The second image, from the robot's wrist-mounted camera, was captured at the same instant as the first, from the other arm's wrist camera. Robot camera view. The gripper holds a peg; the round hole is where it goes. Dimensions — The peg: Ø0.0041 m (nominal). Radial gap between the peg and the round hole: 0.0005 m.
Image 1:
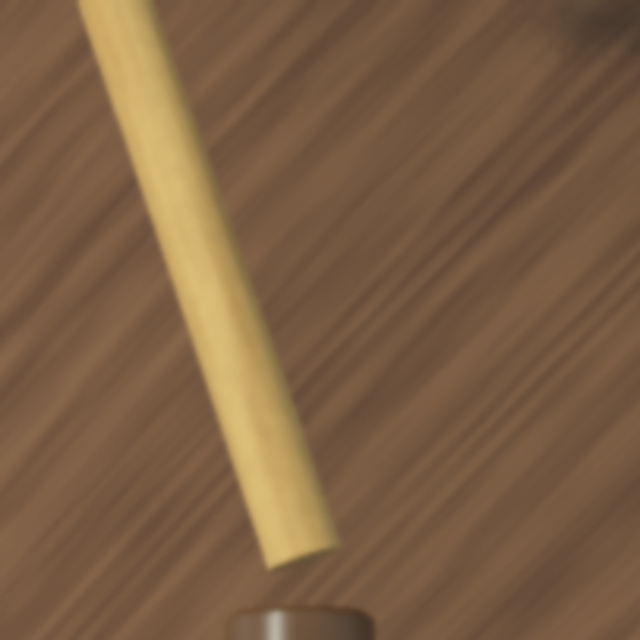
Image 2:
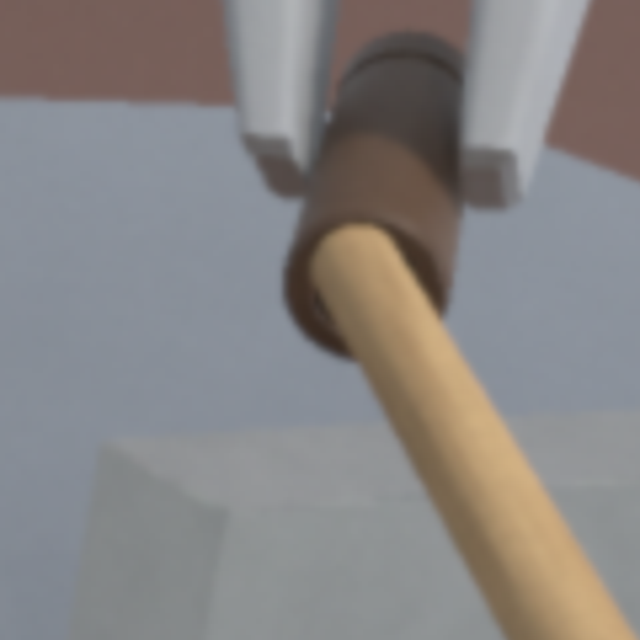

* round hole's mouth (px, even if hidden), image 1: (299, 613)
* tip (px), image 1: (305, 558)
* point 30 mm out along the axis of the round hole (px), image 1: (296, 107)
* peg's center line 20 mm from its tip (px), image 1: (191, 221)
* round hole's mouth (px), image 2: (365, 290)
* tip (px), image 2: (354, 265)
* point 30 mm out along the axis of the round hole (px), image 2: (296, 610)
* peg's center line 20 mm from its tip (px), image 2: (461, 452)
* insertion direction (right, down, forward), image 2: [-0.03, -0.59, 0.81]
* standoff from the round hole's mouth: 2.6 mm
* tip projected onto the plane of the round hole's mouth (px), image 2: (359, 243)
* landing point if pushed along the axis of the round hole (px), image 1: (305, 608)
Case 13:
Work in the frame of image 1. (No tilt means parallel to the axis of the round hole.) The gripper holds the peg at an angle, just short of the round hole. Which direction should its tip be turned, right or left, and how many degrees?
Left, 17.8 degrees
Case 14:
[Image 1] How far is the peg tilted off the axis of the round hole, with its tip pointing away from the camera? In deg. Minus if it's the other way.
1.2
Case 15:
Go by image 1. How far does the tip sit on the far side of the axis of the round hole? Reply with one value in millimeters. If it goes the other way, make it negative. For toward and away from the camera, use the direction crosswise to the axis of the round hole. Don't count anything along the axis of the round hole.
-2.4
